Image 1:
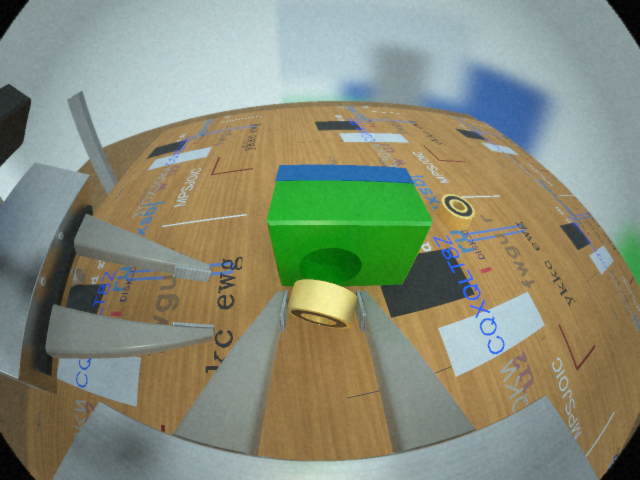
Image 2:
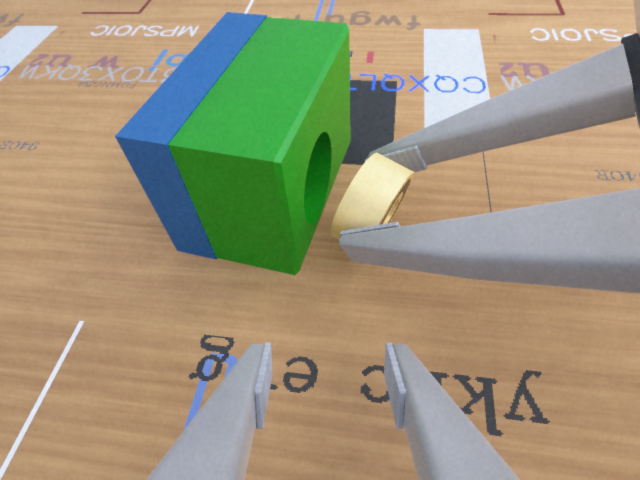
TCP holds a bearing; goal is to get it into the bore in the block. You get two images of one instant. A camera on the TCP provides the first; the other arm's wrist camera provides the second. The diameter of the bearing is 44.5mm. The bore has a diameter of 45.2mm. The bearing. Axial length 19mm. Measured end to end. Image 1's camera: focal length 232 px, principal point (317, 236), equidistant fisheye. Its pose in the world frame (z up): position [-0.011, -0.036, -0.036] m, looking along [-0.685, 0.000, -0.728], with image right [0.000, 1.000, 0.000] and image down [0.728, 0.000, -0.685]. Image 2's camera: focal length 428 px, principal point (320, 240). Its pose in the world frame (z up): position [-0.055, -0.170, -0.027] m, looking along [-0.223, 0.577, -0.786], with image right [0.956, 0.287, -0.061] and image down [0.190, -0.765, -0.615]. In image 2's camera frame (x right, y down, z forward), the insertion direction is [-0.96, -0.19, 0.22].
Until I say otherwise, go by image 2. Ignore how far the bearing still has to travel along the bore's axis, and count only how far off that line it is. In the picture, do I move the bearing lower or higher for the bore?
Move it higher in the picture.
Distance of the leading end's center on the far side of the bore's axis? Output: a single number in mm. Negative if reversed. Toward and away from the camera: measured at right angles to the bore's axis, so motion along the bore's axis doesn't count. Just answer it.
-0.6
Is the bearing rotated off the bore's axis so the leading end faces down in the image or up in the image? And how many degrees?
Up, 19°
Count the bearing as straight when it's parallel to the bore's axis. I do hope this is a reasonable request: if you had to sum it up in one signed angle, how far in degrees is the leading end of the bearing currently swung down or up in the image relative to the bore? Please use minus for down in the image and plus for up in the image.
+19°
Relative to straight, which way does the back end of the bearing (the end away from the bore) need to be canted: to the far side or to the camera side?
Far side
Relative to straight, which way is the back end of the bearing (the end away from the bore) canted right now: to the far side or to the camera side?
Camera side
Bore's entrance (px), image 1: (330, 268)
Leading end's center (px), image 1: (325, 293)
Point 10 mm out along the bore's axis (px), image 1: (331, 279)
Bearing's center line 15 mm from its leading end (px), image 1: (320, 313)
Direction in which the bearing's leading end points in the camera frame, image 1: [0.26, -0.83, 0.50]
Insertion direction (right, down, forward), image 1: [0.00, -0.73, 0.69]
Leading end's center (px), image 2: (355, 195)
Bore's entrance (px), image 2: (318, 178)
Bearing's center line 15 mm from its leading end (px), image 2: (382, 210)
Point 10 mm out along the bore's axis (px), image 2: (338, 182)
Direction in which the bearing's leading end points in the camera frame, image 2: [-0.84, -0.50, 0.20]
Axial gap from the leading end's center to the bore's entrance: 19.1 mm
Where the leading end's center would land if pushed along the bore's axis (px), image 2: (316, 188)
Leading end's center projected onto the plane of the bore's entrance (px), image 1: (325, 270)
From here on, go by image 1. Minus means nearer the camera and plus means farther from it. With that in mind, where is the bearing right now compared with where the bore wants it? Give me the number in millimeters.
+2.6 mm
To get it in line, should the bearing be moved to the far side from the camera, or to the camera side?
To the camera side, 2.6 mm.
